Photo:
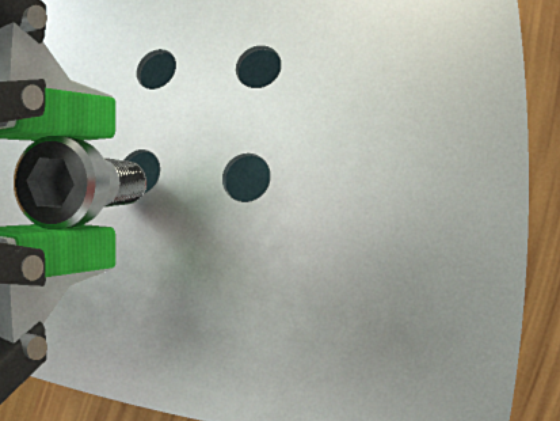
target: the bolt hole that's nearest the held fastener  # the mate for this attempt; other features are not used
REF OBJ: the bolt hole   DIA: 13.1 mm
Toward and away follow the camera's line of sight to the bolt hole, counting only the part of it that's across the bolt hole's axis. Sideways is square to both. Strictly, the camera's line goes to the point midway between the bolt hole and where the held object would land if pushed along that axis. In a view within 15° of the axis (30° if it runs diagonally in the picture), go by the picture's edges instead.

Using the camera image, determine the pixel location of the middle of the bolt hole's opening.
(139, 171)
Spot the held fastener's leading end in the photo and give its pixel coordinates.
(126, 182)
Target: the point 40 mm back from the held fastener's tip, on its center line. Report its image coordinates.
(59, 182)
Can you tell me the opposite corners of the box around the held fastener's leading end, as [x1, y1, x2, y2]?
[107, 161, 146, 203]
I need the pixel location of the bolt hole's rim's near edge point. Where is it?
(157, 180)
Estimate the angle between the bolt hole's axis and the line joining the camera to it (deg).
30°
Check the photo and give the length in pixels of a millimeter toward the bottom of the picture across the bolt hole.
3.6
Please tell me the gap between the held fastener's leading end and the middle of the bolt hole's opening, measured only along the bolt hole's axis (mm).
5.0 mm
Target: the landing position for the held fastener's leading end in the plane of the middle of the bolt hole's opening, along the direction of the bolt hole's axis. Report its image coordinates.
(135, 186)
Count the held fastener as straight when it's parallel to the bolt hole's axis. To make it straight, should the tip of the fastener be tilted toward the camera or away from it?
The tip should be tilted 13° toward the camera.
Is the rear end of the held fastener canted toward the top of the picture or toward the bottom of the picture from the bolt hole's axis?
down
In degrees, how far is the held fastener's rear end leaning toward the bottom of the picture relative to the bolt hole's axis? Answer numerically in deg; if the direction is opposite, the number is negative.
8
